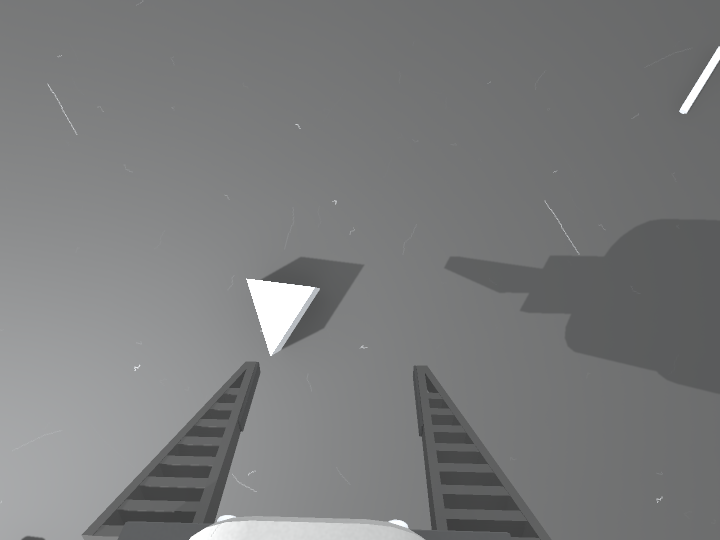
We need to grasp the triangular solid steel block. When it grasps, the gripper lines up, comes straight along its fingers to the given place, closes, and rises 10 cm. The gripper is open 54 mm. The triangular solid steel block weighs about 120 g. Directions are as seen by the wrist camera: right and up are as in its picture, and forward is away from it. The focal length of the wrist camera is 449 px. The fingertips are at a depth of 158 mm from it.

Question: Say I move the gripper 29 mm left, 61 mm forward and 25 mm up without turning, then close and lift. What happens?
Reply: It slips out as the fingers close.

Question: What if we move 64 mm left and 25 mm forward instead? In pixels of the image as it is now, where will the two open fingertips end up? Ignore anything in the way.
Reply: (116, 353) and (248, 356)

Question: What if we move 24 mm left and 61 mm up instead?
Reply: (191, 193) and (344, 196)

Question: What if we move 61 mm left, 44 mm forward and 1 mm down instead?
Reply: (146, 348) and (265, 350)

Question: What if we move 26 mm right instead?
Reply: (334, 367) and (487, 370)

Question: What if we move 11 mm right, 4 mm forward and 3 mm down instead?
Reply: (292, 373) and (442, 376)

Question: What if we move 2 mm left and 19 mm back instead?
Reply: (239, 380) and (414, 384)
